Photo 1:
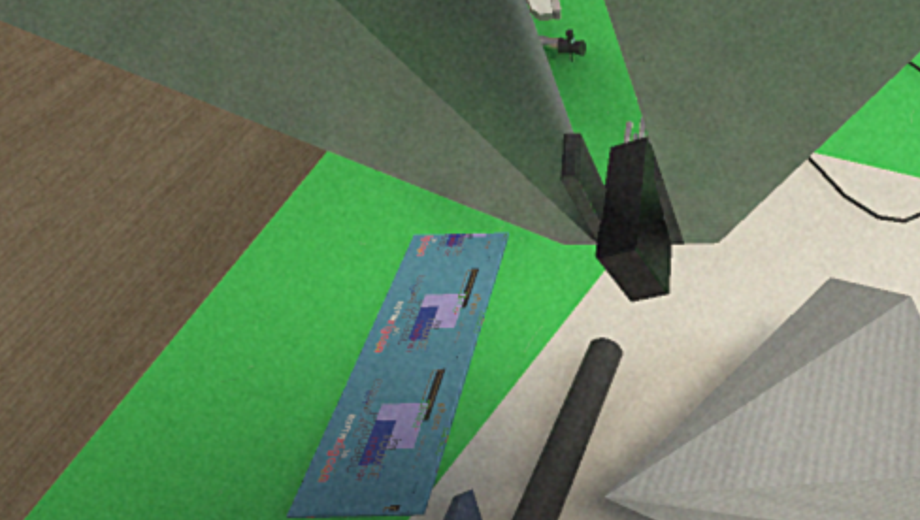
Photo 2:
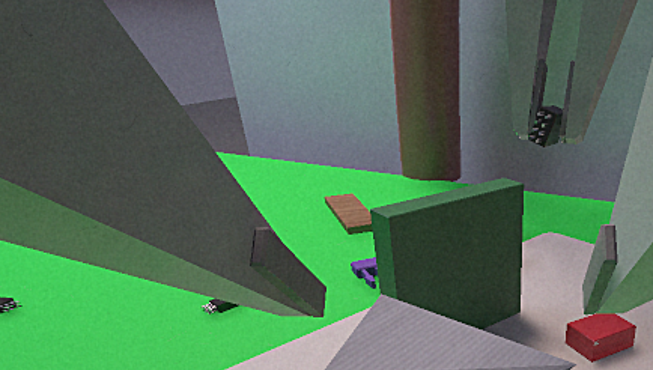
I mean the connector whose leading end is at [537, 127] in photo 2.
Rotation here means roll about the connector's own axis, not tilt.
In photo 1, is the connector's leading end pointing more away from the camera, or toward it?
Away
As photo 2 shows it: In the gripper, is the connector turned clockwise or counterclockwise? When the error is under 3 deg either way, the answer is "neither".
Clockwise
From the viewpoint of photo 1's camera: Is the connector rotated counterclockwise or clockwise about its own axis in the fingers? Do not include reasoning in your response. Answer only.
Counterclockwise
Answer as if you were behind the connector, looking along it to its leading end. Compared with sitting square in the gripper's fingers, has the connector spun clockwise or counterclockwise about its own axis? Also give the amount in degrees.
19 deg counterclockwise
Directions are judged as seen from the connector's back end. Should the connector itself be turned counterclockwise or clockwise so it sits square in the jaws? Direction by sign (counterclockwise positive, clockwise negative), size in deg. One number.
-19
